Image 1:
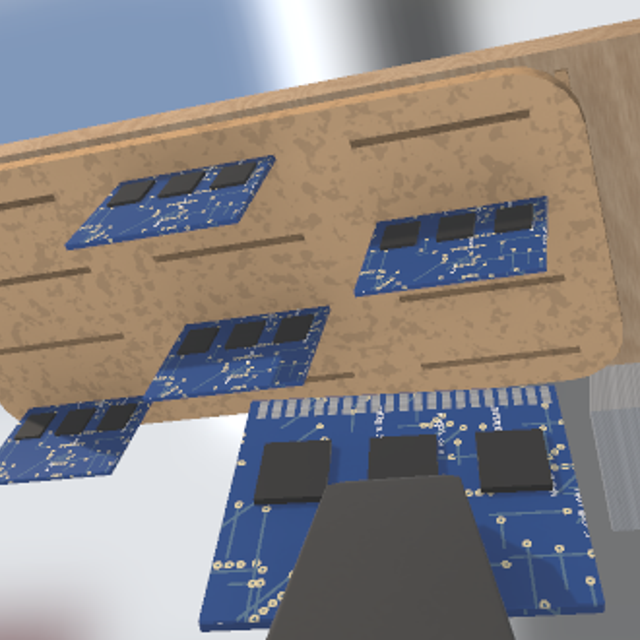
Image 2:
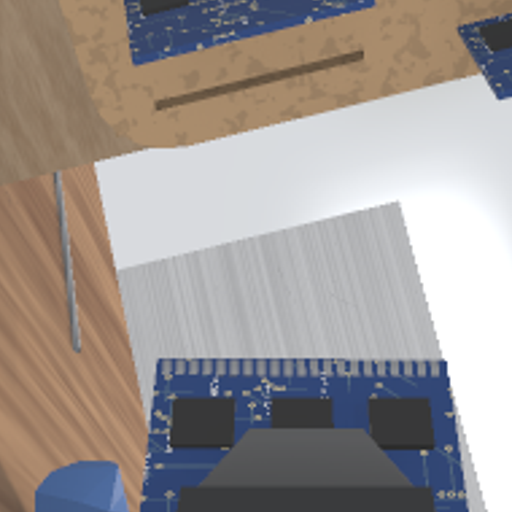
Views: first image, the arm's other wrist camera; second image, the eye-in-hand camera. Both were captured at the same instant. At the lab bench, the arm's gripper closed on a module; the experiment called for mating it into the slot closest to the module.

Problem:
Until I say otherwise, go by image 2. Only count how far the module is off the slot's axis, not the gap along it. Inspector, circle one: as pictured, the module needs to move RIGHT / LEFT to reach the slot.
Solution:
Right
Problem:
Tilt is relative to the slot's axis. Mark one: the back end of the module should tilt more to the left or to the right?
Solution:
right
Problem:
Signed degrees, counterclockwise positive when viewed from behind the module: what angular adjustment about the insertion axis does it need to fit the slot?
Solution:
+11
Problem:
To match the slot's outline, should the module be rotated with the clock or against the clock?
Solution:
against
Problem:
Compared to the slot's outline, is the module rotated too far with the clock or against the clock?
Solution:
with
